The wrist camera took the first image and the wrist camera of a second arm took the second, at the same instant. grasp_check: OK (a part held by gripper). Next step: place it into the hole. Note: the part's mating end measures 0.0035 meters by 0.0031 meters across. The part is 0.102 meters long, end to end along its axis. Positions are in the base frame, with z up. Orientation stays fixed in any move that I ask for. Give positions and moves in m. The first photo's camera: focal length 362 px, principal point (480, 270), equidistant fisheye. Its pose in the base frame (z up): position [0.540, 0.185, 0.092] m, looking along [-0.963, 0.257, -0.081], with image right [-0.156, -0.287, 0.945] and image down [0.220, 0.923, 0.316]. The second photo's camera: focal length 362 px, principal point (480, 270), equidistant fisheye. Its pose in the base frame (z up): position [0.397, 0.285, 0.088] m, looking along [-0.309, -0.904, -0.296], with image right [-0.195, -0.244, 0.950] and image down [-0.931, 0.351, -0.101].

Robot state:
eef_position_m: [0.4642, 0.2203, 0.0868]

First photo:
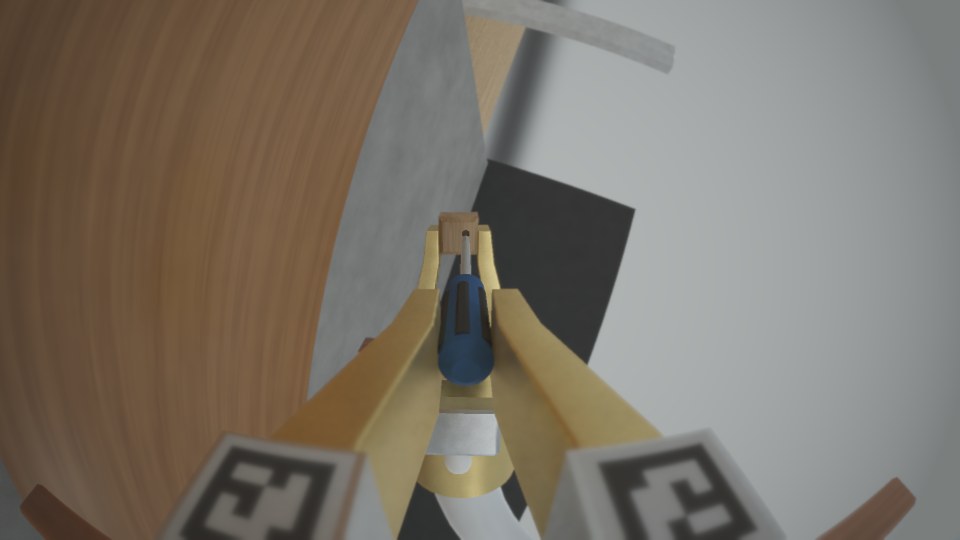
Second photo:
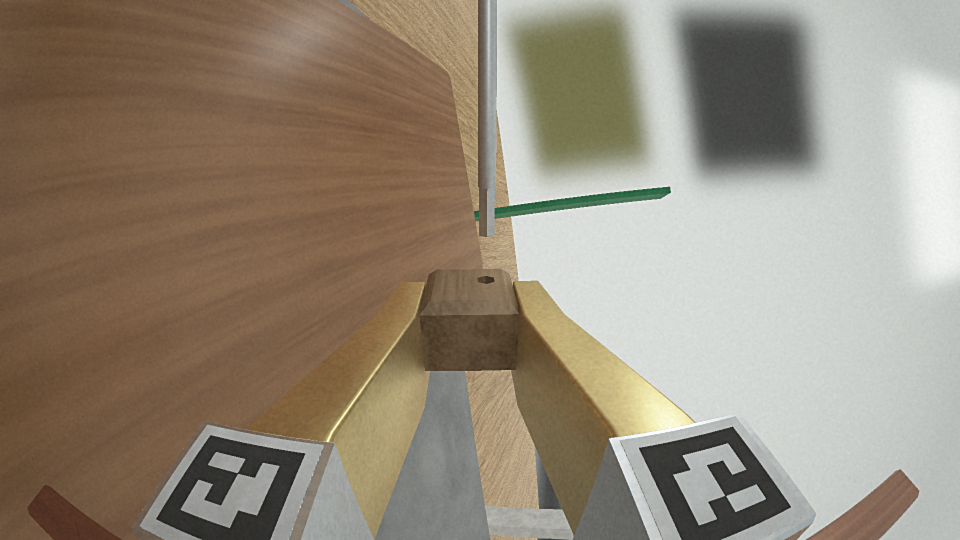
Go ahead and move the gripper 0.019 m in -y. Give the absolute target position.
[0.4642, 0.2013, 0.0868]
